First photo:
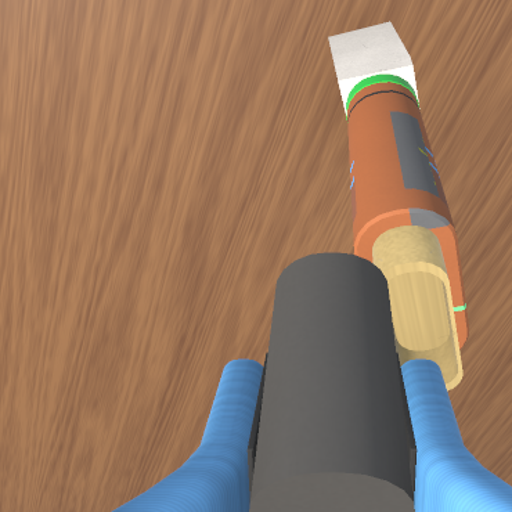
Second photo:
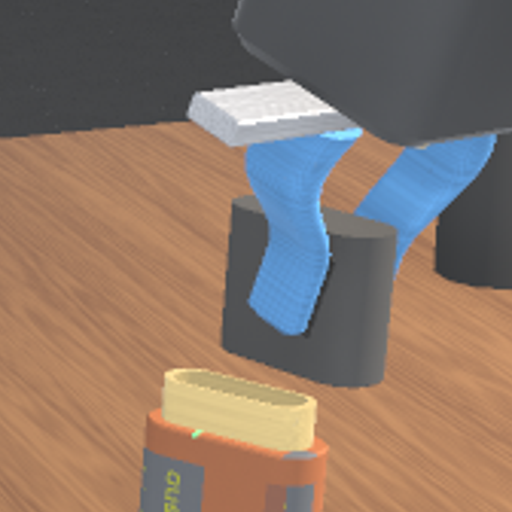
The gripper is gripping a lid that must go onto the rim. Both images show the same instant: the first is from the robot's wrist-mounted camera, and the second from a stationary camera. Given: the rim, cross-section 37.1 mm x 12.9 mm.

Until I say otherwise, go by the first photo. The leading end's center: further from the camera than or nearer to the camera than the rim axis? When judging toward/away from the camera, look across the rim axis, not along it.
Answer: nearer
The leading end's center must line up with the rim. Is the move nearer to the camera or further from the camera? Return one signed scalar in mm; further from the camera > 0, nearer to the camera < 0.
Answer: 4.7
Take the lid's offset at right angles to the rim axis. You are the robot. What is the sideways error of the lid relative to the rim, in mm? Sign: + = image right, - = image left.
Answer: -16.4 mm
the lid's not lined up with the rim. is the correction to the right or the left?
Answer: to the right
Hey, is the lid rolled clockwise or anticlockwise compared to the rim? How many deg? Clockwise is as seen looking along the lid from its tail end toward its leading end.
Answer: clockwise, 13°
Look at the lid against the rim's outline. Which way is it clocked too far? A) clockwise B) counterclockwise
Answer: A
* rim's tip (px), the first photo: [422, 335]
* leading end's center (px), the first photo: [332, 342]
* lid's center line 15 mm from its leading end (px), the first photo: [332, 420]
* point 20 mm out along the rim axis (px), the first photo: [439, 435]
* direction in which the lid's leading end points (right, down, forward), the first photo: [0.00, -0.56, 0.83]
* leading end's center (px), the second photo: [300, 362]
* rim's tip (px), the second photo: [239, 388]
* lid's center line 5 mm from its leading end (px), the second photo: [302, 341]
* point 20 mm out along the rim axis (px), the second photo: [247, 303]
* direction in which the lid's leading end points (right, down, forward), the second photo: [-0.06, 0.97, 0.24]
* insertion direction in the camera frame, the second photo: [-0.06, 0.97, 0.24]
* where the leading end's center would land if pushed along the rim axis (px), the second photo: [299, 379]
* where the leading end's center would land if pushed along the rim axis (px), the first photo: [332, 324]
